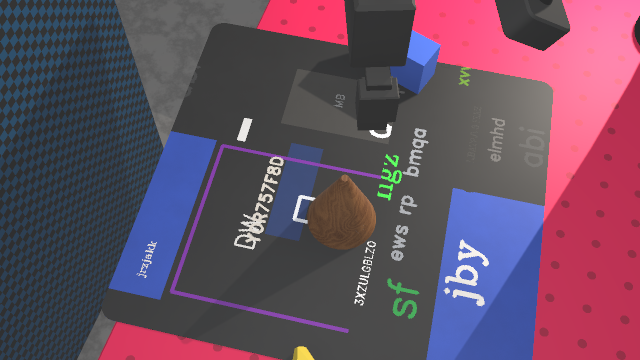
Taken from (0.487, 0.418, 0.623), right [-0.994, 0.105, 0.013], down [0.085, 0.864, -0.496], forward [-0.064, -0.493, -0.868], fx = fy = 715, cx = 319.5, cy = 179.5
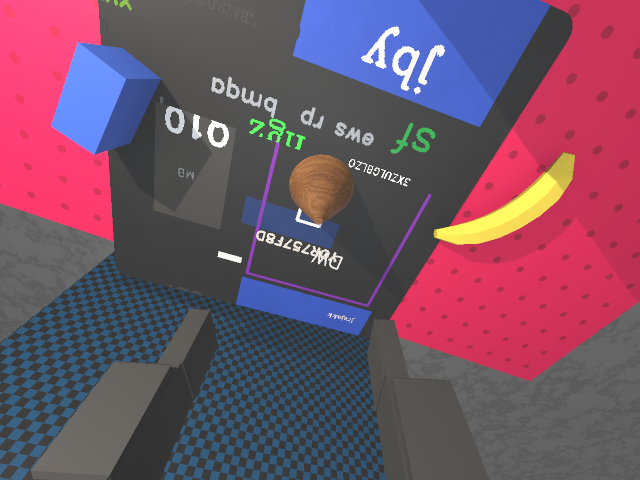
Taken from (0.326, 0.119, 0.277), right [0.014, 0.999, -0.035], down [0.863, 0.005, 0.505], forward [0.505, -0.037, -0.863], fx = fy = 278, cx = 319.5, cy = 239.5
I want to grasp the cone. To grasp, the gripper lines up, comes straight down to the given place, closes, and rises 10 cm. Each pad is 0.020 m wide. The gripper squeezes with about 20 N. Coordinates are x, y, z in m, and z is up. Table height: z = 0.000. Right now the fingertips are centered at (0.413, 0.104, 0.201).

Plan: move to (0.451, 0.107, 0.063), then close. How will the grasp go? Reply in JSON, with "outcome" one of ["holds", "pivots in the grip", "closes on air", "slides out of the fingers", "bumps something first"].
{"outcome": "closes on air"}

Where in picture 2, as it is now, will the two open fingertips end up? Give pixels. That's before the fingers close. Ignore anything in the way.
(282, 238) and (352, 241)

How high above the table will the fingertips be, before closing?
0.063 m

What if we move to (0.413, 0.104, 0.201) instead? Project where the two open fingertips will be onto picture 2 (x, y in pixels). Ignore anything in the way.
(214, 327) and (370, 336)

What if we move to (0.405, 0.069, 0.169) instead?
(163, 264) and (290, 271)

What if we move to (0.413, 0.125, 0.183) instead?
(274, 297) and (412, 305)

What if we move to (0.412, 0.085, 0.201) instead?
(167, 325) and (323, 333)

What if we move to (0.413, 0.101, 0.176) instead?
(227, 286) and (357, 293)

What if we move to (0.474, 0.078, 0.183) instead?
(203, 377) and (312, 383)

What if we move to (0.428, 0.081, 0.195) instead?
(175, 340) and (314, 348)

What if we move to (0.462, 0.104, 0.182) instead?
(246, 363) and (359, 370)
